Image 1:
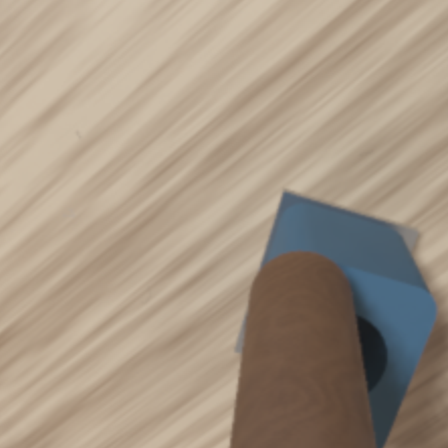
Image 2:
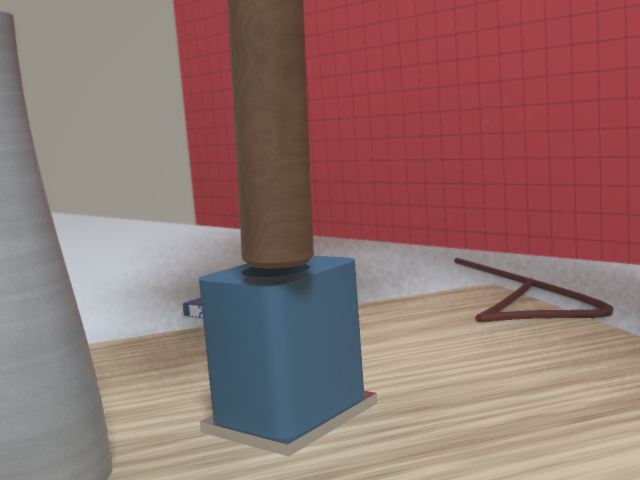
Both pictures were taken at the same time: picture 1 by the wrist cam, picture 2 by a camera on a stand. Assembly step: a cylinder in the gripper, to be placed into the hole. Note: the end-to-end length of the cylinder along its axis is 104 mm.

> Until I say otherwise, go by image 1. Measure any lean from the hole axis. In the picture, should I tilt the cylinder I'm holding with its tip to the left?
Yes
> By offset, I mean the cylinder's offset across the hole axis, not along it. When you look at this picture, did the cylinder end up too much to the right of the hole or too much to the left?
left
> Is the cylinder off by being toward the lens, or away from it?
Toward the lens, 17.4 mm.
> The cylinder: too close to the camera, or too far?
Too close
